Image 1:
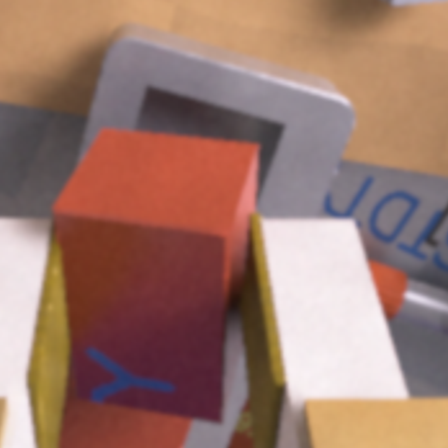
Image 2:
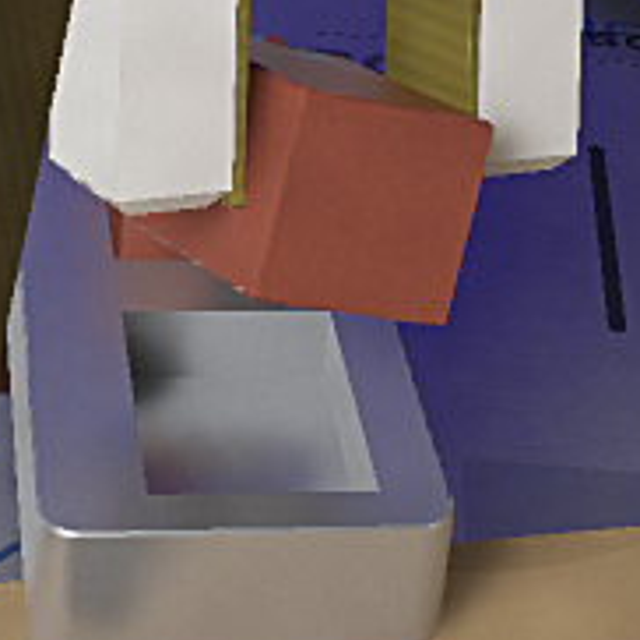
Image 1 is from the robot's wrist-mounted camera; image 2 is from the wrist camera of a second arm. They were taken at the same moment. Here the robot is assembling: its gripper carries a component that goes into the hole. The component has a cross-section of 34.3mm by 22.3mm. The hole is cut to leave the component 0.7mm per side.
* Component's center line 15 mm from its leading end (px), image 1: (155, 296)
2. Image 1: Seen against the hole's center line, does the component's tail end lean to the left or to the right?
Left
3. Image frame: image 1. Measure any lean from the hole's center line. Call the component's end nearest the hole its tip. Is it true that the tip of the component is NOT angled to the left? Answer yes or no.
yes
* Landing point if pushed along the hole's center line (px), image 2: (262, 400)
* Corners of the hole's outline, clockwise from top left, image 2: (121, 311), (329, 311), (379, 490), (147, 494)
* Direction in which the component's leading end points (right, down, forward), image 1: [0.25, -0.62, 0.74]
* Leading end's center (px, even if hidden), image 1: (180, 234)
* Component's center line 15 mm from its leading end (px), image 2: (312, 131)
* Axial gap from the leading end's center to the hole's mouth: 15.8 mm
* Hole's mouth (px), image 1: (185, 204)
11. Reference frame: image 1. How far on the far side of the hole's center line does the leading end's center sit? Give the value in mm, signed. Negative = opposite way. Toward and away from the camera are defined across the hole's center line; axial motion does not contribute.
-1.5
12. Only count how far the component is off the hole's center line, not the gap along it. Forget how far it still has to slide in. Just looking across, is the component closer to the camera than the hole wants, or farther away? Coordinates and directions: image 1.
closer
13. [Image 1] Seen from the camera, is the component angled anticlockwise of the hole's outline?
Yes
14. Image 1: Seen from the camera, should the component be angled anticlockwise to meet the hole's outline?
No
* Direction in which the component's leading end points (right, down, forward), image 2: [-0.25, 0.97, -0.03]
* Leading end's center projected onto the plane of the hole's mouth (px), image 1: (175, 198)
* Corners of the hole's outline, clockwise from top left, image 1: (146, 84), (286, 124), (218, 310), (91, 279)
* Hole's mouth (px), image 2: (244, 397)
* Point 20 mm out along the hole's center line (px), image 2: (261, 230)
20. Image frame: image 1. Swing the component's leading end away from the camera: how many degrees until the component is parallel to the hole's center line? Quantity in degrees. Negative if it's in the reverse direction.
11
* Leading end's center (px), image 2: (276, 270)
